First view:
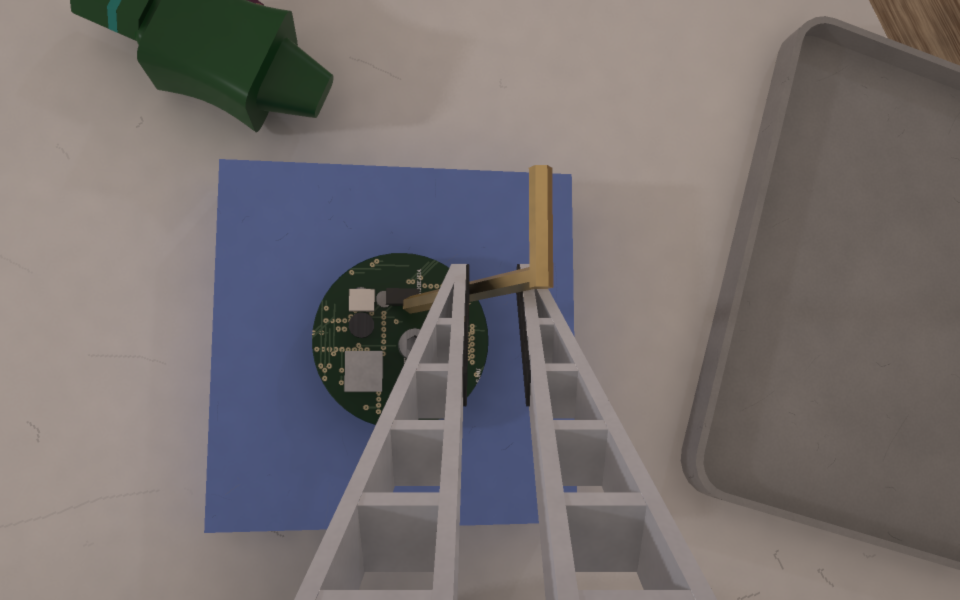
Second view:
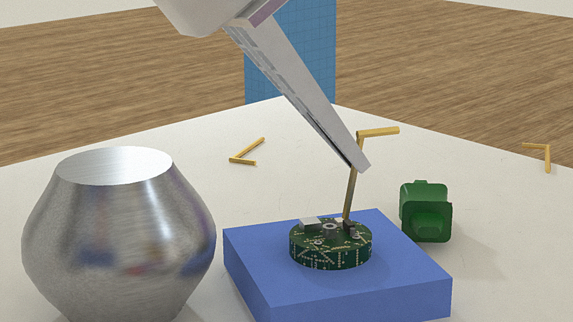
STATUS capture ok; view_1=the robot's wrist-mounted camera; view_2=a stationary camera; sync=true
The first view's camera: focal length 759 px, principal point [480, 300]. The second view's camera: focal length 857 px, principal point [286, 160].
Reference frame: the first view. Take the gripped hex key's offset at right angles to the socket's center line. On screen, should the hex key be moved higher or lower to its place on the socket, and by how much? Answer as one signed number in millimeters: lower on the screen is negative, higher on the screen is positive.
-10 mm
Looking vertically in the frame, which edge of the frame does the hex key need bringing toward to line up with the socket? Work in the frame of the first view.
The bottom edge
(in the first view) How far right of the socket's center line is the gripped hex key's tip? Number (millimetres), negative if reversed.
-2
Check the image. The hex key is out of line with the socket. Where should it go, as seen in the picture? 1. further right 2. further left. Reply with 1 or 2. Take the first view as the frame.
1
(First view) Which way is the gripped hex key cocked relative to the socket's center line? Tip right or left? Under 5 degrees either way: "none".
Left
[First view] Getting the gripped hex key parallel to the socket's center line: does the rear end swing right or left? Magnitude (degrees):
21 degrees left
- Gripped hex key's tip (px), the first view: [409, 304]
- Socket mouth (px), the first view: [414, 344]
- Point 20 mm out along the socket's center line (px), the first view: [420, 339]
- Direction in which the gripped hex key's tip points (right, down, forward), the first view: [-0.49, 0.10, 0.86]
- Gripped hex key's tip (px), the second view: [345, 217]
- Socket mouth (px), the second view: [329, 226]
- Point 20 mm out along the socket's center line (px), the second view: [330, 193]
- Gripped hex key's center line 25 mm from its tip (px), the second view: [351, 184]
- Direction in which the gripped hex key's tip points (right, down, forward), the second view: [-0.10, 0.77, 0.64]
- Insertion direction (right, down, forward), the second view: [0.01, 0.94, 0.34]
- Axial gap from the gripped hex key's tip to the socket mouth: 3 mm
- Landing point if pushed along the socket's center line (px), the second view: [345, 222]
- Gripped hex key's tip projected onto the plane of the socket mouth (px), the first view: [409, 306]
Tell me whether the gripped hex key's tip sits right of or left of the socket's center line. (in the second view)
Right
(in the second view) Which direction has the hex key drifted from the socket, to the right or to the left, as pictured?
It has drifted to the right.
